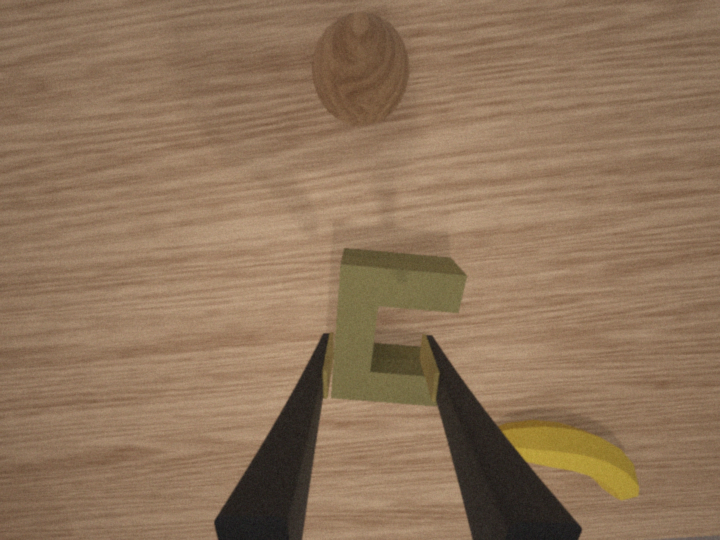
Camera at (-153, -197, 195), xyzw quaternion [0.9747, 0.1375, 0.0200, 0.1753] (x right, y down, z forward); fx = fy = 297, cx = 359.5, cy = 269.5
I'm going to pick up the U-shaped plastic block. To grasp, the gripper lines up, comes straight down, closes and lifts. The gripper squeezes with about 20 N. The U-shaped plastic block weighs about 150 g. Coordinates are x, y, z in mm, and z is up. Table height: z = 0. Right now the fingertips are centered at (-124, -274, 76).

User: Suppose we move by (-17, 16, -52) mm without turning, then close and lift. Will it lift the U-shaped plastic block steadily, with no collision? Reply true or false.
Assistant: false
